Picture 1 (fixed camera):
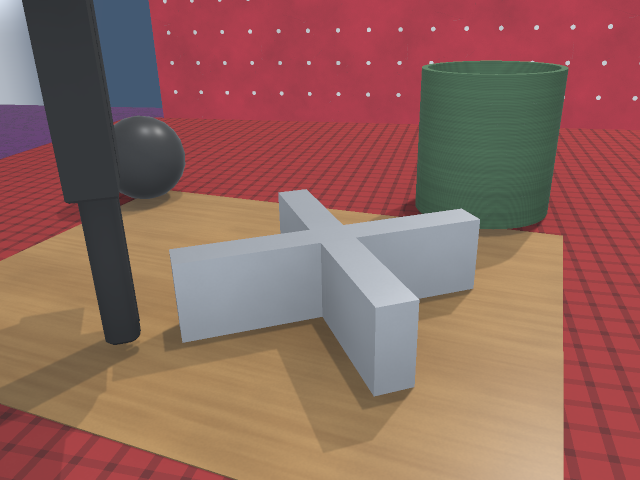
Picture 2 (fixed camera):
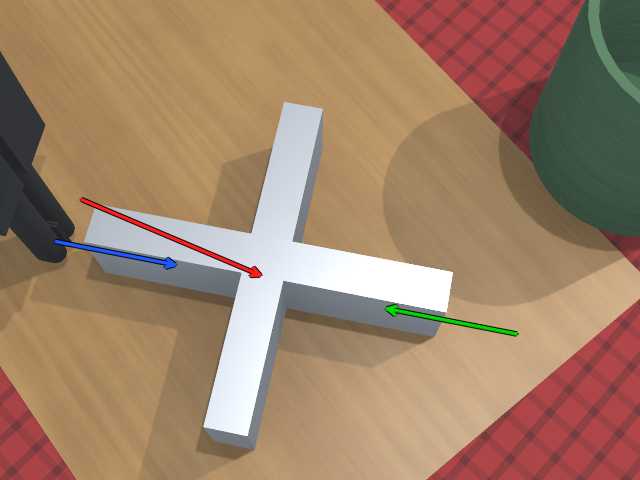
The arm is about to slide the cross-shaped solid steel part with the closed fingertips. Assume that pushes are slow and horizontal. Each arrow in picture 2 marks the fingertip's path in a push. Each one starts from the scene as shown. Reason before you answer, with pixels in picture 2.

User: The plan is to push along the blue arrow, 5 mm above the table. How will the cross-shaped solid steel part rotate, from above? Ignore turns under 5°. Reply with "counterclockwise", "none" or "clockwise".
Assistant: Center of mass: [269, 272]
Path: [56, 241] to [174, 264]
The line of the push goes through the center of mass.
That leaves almost no lever to turn it.
Answer: none

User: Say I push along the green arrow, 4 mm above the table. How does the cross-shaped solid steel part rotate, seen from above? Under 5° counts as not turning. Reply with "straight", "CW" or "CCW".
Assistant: Center of mass: [269, 272]
Path: [516, 333] to [387, 308]
Looking along the push, its line passes 1 mm left of the center of mass.
That leaves almost no lever to turn it.
Answer: straight
